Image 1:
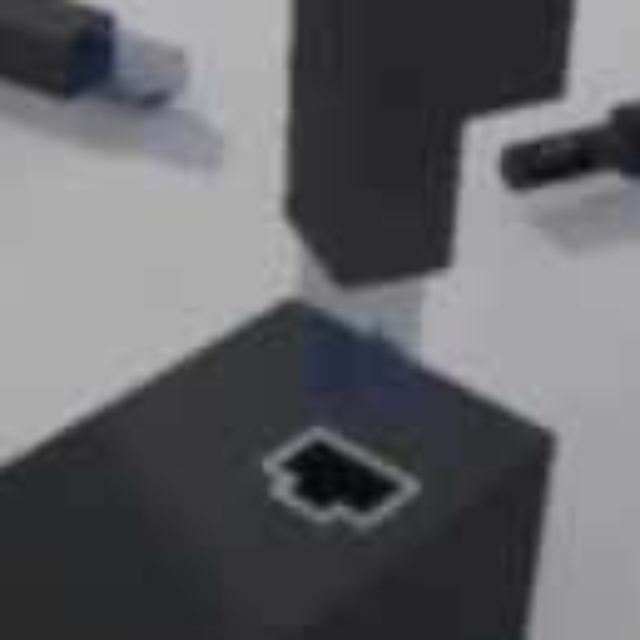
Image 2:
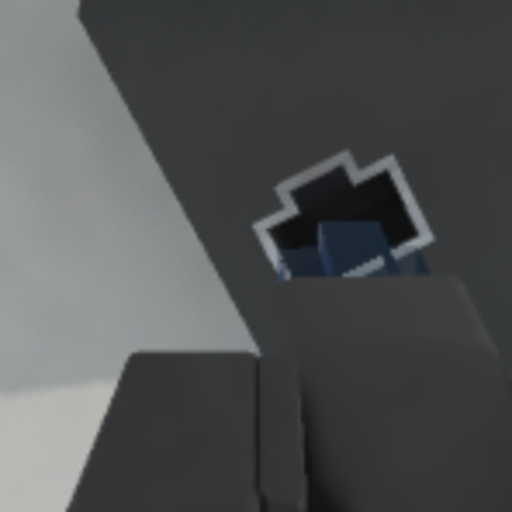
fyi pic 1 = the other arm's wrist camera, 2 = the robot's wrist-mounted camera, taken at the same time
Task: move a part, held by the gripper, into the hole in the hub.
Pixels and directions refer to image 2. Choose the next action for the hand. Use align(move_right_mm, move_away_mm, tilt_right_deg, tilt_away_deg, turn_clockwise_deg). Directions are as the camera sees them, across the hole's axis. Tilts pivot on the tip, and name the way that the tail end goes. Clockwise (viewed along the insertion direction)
align(0.9, -0.6, -1, -1, -27)
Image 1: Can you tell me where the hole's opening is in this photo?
[340, 476]
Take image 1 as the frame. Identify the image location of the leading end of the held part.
[358, 379]
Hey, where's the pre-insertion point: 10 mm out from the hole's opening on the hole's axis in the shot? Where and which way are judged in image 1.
[346, 395]
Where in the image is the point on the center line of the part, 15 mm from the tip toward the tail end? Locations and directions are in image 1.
[366, 244]
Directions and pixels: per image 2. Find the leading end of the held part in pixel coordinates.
[346, 284]
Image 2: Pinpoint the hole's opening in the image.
[343, 232]
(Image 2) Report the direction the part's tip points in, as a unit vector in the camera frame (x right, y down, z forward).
[-0.06, -0.42, 0.91]
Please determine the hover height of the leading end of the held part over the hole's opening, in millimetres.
12.2
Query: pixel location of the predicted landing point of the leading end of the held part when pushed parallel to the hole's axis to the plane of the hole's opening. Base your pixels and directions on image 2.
[336, 241]
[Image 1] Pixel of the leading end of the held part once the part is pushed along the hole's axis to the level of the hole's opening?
[351, 478]
